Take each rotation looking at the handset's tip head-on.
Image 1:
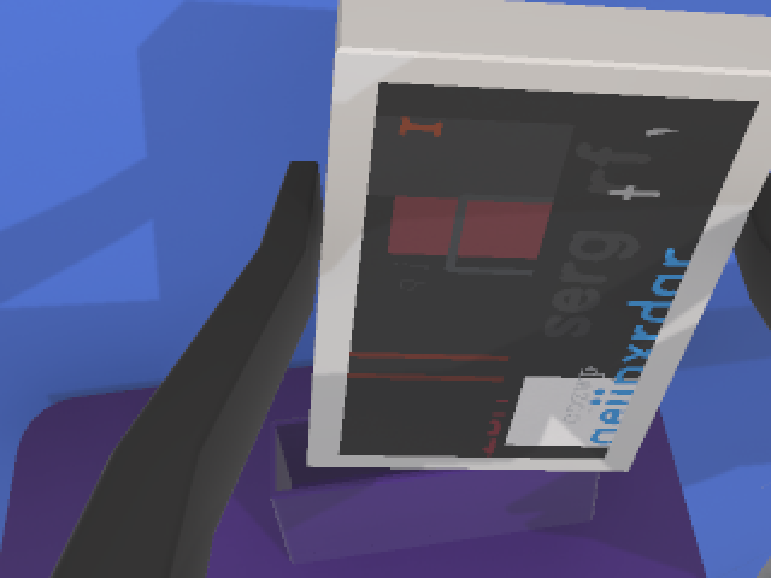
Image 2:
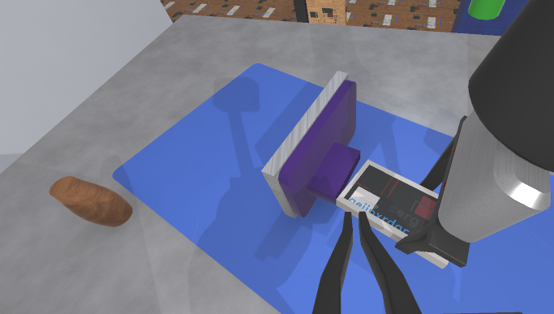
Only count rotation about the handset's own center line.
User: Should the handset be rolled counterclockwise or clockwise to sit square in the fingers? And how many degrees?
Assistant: 1° counterclockwise

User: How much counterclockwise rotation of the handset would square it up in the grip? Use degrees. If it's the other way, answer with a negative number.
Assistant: 1
